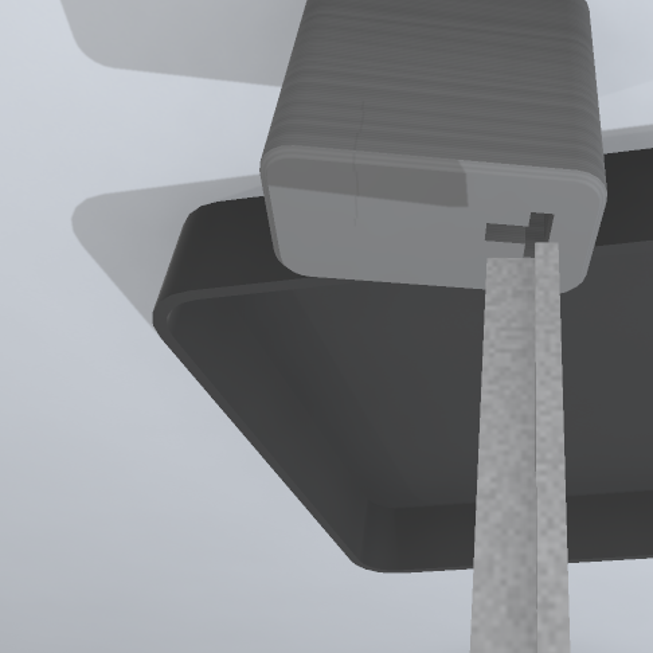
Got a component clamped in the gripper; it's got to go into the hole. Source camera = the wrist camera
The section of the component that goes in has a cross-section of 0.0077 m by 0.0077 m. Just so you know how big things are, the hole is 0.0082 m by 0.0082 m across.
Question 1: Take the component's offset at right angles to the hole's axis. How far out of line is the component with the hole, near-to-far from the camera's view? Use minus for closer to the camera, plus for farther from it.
-7.0 mm
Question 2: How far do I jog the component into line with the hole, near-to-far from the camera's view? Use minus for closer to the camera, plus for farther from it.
+7.0 mm
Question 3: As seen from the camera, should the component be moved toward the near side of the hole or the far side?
far
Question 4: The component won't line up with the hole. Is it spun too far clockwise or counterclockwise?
It's spun 6.5° too far counterclockwise.
